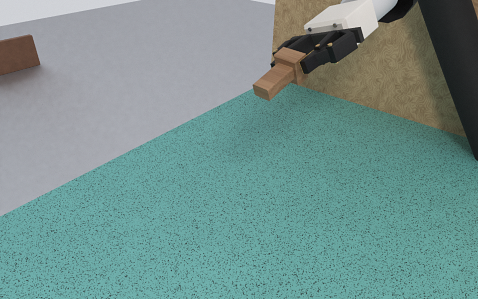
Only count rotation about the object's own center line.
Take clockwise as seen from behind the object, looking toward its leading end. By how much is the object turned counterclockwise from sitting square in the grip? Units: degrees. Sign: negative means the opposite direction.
20

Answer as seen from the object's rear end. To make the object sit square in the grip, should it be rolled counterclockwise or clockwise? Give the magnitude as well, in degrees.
20 degrees clockwise

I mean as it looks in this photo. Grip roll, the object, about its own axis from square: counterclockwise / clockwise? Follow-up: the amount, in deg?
20 degrees clockwise

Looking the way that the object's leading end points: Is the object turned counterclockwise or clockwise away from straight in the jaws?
counterclockwise
